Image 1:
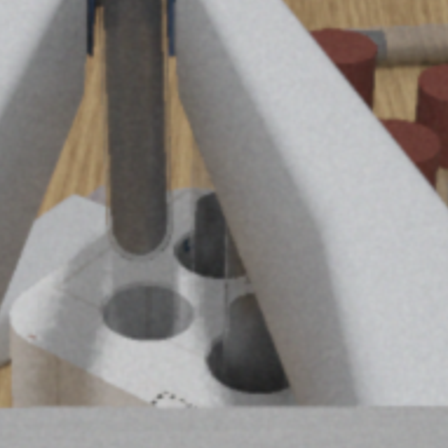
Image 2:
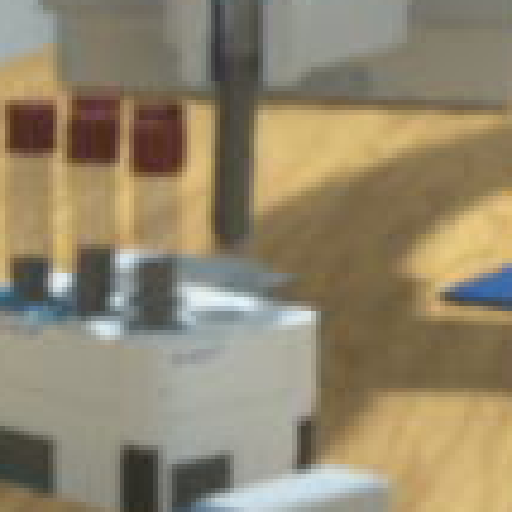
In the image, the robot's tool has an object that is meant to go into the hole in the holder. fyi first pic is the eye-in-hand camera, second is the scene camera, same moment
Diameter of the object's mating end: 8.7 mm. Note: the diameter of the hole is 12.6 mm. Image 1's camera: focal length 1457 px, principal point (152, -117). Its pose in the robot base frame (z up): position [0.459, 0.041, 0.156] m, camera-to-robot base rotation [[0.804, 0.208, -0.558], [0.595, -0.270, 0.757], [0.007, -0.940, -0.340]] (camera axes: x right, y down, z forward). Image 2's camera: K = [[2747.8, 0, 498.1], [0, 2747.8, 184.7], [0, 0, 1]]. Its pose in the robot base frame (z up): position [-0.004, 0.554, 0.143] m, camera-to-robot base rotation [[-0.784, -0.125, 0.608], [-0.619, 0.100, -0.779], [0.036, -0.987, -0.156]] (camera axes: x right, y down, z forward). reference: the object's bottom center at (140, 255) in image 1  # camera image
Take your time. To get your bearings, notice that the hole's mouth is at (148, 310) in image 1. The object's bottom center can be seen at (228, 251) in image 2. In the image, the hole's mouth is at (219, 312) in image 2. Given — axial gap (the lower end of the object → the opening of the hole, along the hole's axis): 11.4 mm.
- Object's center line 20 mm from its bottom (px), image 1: (136, 120)
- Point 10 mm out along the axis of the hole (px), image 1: (148, 247)
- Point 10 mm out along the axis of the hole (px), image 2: (220, 262)
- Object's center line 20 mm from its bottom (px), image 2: (233, 150)
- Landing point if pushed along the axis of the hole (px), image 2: (227, 308)
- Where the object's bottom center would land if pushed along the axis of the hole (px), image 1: (140, 328)
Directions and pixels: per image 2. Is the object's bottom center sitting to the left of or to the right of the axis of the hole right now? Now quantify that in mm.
1.6 mm right
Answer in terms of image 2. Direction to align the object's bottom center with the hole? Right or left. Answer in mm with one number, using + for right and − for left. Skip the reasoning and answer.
-1.6
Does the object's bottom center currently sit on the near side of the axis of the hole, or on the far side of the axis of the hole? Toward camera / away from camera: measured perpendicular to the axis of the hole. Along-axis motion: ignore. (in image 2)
Far side
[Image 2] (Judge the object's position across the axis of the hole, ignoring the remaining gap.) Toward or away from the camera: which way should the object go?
Toward the camera
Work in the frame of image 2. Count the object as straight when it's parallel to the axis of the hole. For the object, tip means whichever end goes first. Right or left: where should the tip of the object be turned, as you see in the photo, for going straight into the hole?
right
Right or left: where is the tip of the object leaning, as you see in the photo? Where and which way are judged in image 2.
left
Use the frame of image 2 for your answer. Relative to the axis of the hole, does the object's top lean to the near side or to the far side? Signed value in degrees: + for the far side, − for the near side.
-1
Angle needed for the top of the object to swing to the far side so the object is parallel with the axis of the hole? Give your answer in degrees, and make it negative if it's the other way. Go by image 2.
1
